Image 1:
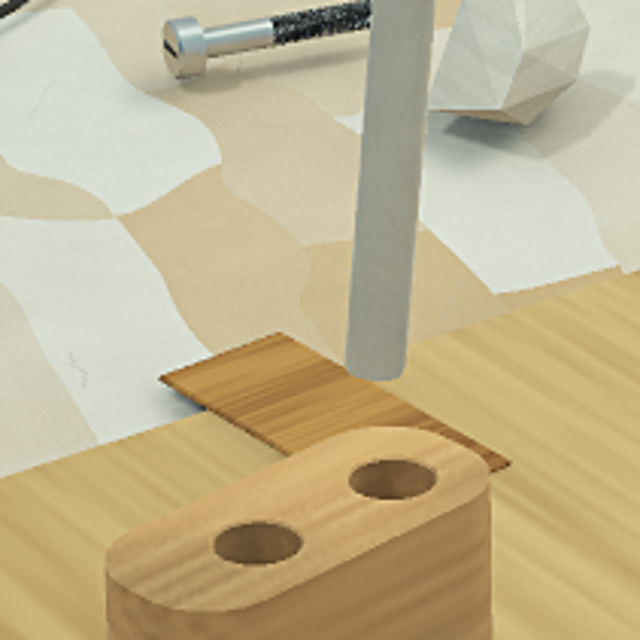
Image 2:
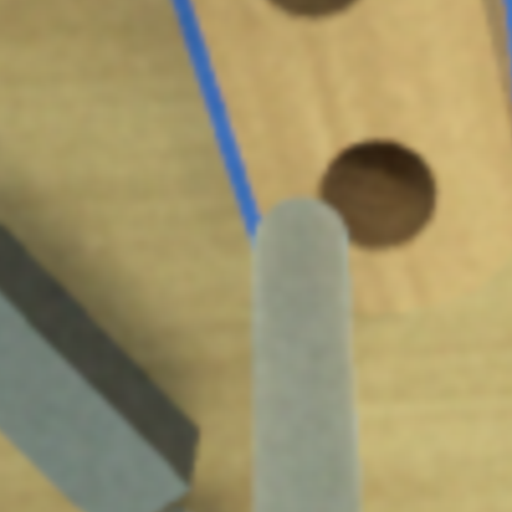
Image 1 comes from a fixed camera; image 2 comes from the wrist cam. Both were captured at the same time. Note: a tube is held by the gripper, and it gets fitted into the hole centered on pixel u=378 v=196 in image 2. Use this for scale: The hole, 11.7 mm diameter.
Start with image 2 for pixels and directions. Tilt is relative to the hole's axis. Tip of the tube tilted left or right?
Left

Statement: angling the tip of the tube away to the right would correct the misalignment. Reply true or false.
true

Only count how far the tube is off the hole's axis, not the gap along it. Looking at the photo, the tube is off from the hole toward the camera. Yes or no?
Yes

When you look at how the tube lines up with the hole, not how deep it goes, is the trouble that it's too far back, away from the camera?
No

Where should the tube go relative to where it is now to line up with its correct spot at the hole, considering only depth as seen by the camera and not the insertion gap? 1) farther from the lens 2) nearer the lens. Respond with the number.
1

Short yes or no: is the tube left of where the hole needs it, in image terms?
Yes

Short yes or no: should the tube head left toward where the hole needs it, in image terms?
No

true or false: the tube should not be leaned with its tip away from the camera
false

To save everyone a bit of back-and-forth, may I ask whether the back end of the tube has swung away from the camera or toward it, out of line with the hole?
Away
